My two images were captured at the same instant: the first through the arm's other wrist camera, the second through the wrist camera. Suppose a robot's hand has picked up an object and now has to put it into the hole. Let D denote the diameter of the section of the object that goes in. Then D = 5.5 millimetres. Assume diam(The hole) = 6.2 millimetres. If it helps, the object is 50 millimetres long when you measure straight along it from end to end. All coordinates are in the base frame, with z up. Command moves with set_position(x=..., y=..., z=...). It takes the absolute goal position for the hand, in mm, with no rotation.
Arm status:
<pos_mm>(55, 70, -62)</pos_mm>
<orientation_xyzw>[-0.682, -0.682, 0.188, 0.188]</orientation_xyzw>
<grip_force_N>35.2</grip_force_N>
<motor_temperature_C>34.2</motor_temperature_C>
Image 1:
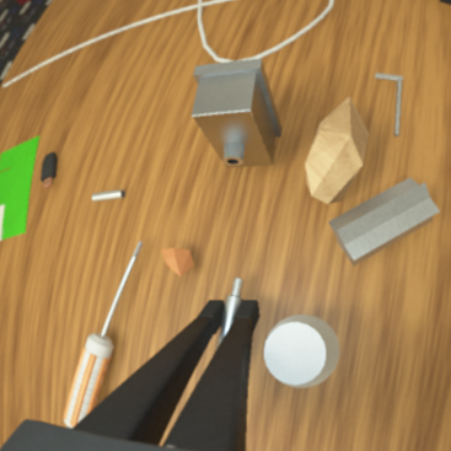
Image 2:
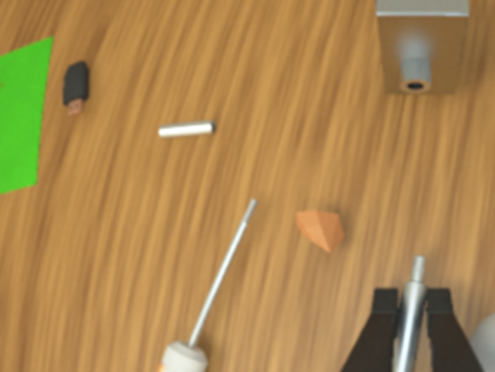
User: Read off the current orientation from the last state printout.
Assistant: [-0.682, -0.682, 0.188, 0.188]
